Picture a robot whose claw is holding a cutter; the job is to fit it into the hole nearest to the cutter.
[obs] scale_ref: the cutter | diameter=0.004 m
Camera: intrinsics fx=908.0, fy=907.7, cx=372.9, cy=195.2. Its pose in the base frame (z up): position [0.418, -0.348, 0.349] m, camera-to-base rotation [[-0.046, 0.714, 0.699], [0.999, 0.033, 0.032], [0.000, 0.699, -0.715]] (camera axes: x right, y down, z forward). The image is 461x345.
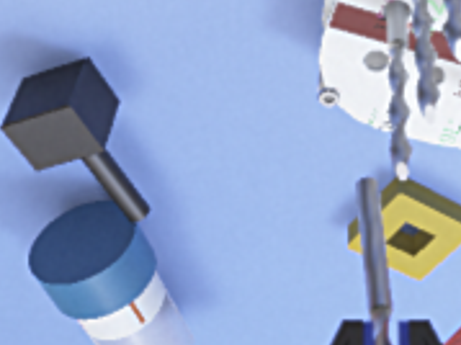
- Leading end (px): (366, 183)
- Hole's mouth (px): (376, 61)
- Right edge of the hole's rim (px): (389, 61)
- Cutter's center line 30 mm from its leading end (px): (382, 327)
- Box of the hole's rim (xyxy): [363, 50, 389, 71]
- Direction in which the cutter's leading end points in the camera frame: [-0.09, -0.74, 0.66]
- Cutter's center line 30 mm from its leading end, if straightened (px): (365, 320)

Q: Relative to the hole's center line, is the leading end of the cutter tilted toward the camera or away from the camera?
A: Toward

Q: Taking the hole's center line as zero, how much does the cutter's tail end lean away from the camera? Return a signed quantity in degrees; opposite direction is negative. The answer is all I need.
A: 4

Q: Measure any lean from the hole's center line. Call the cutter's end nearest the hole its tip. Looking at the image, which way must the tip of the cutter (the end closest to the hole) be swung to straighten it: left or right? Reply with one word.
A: right

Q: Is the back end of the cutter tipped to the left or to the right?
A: right

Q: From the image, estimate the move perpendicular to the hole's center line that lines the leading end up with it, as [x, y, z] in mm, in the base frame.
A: [1.6, 1.9, 0.0]

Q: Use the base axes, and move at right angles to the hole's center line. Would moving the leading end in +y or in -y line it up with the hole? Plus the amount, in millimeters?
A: +y, 1.9 mm

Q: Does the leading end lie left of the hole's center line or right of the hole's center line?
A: Left

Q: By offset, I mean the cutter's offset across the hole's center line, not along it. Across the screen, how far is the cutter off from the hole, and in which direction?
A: 1.9 mm to the left

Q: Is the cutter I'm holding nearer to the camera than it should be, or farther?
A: It's nearer than it should be.

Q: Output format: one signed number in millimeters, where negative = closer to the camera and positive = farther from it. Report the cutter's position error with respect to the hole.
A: -1.7

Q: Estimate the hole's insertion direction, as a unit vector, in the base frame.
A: [0.00, 0.00, -1.00]
